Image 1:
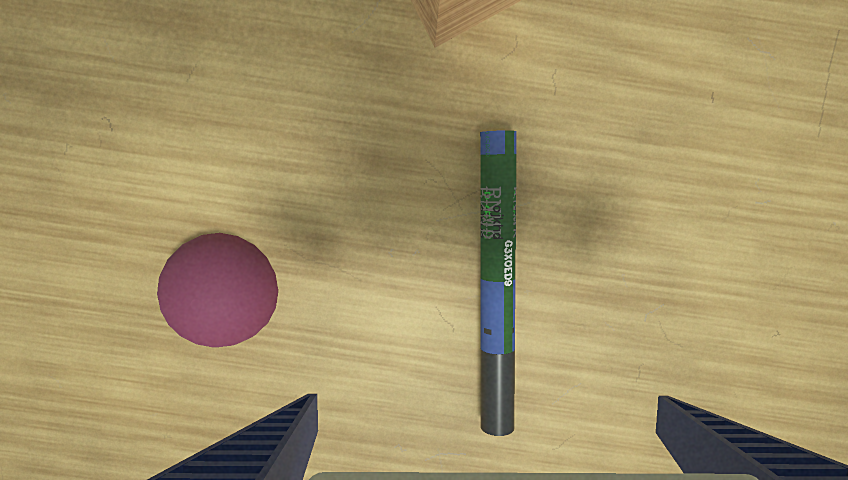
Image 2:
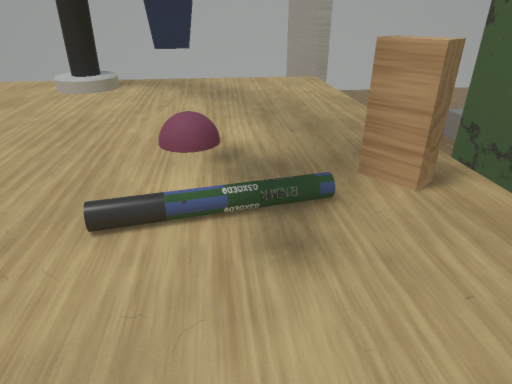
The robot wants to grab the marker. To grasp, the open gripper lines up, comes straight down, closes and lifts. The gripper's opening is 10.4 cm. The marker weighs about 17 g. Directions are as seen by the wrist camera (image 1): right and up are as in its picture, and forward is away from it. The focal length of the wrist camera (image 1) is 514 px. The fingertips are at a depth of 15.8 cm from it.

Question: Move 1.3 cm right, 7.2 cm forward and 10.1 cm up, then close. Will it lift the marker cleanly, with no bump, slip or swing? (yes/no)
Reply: yes
